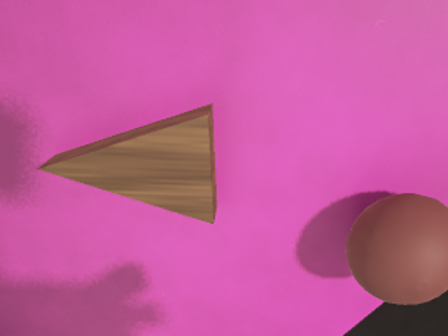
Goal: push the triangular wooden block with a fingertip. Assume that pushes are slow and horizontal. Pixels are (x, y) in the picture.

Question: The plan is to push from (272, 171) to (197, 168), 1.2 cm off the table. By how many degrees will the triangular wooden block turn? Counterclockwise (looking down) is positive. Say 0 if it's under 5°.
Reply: 0

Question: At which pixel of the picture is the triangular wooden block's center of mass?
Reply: (157, 165)

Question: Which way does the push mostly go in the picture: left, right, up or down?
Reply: left
